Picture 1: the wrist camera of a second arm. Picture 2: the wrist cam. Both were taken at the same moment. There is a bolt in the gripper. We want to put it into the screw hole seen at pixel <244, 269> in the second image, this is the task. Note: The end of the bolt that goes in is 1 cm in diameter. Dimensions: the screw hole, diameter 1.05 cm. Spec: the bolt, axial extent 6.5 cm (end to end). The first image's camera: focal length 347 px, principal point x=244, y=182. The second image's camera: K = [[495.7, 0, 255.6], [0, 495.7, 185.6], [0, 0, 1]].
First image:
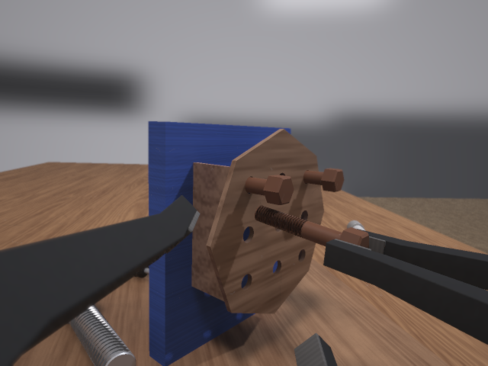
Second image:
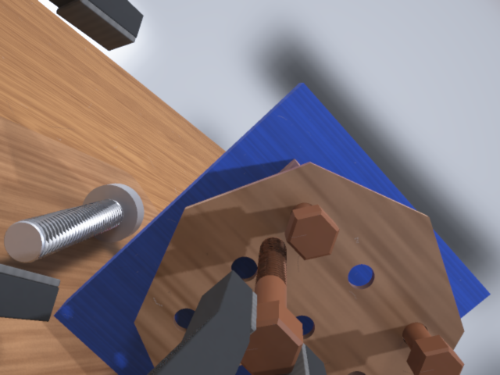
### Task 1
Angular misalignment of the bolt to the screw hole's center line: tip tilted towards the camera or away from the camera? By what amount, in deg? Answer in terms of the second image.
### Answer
towards, 4°
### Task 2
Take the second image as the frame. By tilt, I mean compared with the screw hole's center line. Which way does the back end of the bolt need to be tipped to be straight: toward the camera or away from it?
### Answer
The back end needs to be tipped toward the camera.
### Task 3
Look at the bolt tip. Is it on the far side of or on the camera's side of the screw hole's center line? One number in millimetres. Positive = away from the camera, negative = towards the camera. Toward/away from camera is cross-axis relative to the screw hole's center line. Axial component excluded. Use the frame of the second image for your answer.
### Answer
-10
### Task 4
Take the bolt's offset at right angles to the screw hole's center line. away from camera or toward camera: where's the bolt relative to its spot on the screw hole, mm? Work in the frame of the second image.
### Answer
toward camera, 10 mm
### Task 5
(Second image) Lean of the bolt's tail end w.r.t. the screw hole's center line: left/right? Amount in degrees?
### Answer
left, 5°
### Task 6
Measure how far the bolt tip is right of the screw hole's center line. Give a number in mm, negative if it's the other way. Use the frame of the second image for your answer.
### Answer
11
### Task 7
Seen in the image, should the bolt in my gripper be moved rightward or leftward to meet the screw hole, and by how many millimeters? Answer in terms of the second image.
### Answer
Leftward, 11 mm
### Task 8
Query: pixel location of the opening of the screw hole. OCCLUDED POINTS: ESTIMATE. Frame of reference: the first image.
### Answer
x=248, y=234
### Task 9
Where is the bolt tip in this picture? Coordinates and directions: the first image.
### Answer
x=259, y=213
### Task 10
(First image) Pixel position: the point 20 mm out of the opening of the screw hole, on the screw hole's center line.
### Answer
x=274, y=241
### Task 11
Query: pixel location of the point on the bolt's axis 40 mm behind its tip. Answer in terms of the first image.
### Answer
x=318, y=234
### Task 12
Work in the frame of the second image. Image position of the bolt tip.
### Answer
x=273, y=248
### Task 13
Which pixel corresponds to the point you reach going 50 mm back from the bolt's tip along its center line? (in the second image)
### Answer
x=268, y=319
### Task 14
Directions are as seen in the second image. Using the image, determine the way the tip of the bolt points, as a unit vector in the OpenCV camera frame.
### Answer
[0.06, -0.26, 0.96]
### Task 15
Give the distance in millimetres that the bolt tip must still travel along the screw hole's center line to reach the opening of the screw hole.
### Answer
8 mm
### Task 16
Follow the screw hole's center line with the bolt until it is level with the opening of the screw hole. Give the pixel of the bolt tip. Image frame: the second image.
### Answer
x=272, y=241
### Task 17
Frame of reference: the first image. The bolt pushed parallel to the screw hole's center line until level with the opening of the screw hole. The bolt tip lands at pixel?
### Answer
x=248, y=210
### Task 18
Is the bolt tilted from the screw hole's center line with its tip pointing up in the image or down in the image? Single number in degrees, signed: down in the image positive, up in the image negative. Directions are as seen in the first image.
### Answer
-6
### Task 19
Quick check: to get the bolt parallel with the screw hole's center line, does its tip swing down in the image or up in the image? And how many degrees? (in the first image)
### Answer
down, 6°
